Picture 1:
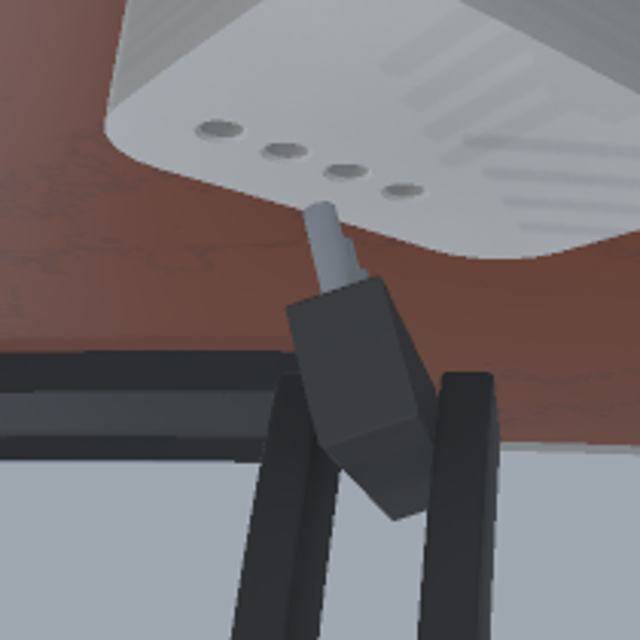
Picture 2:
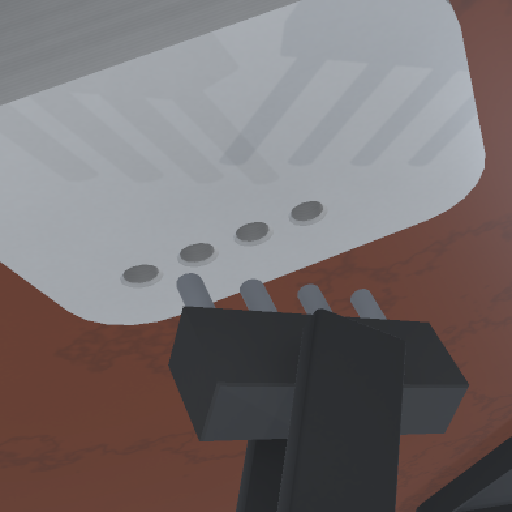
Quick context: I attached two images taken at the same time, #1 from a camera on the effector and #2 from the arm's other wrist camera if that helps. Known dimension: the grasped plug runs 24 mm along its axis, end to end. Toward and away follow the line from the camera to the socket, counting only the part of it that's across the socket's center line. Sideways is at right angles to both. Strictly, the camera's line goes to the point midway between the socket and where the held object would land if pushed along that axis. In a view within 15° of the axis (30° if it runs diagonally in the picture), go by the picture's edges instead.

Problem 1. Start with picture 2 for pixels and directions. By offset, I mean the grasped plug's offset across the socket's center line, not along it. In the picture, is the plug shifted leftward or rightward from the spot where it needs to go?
It's shifted rightward.
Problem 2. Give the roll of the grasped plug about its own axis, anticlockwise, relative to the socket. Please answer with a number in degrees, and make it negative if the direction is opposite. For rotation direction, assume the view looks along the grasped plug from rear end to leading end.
-41
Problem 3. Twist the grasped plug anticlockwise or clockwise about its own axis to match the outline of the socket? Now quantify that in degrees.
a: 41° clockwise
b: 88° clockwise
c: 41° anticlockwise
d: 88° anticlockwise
c
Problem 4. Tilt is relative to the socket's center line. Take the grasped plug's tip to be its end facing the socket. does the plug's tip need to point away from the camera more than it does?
no
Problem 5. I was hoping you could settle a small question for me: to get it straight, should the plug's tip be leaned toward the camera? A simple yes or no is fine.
Yes
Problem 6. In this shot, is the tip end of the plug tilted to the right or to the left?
It's tilted to the left.
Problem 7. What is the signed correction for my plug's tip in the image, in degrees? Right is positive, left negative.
5°
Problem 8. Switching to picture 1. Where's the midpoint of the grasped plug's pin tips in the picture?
(345, 260)
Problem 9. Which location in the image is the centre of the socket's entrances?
(317, 163)
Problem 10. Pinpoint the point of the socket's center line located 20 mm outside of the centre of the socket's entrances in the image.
(302, 350)
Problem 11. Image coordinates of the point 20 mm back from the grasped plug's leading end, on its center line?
(392, 436)
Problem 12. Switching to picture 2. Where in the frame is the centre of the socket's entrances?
(226, 244)
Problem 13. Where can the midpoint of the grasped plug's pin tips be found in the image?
(280, 290)
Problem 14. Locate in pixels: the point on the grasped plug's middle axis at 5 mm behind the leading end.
(293, 314)
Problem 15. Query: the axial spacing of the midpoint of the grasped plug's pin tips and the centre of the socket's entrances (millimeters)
9.6 mm
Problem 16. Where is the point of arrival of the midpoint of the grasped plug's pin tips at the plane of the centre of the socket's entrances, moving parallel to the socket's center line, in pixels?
(258, 232)
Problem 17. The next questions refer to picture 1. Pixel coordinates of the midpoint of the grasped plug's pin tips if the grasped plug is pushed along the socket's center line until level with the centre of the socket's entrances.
(352, 175)
